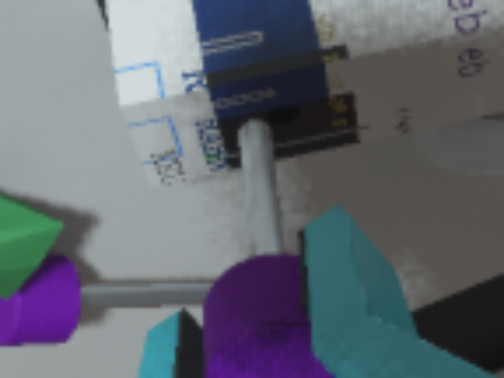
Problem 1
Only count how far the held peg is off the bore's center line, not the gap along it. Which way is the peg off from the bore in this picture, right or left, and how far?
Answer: Left, 4.3 mm
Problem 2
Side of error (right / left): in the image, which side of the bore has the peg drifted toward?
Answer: Left
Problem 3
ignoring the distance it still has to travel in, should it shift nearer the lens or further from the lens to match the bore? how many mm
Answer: further from the lens, 8.8 mm
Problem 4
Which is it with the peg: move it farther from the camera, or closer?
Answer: Move it farther from the camera, 8.8 mm.
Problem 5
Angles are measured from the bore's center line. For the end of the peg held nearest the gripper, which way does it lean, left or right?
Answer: left
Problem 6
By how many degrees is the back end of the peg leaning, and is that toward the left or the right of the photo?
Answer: 2°, toward the left.
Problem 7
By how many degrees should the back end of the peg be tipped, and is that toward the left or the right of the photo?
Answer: 2°, toward the right.
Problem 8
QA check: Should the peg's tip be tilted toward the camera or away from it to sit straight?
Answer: The tip should be tilted 28° toward the camera.
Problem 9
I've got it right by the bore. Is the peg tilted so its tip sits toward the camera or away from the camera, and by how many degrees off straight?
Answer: Tip away from the camera, 28°
